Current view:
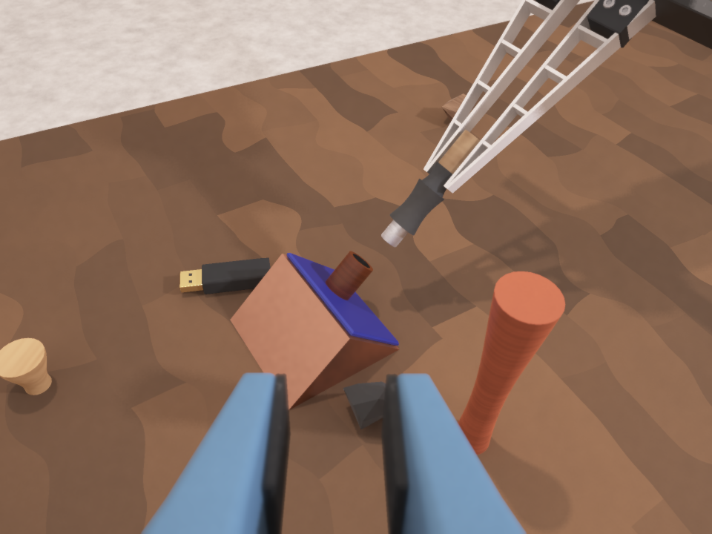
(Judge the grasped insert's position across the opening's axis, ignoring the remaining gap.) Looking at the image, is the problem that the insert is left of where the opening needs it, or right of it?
It's right of it.
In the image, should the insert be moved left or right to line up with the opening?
Left
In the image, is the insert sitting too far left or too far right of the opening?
Right
